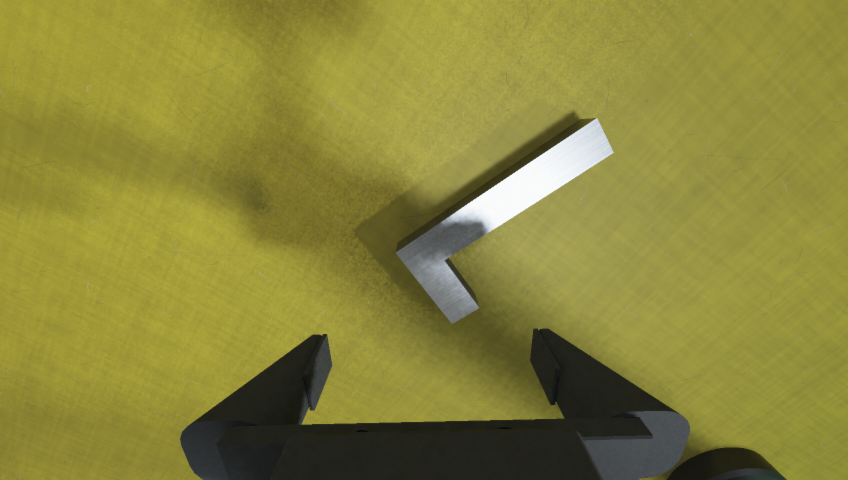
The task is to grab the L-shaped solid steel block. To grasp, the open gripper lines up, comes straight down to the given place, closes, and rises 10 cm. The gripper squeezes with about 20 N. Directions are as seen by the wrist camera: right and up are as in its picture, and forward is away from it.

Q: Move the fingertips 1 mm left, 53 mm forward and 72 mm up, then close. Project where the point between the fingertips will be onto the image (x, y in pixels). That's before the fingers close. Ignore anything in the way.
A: (426, 190)

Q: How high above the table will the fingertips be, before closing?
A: 7 mm

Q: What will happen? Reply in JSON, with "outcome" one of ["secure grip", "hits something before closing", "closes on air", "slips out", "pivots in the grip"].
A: {"outcome": "hits something before closing"}
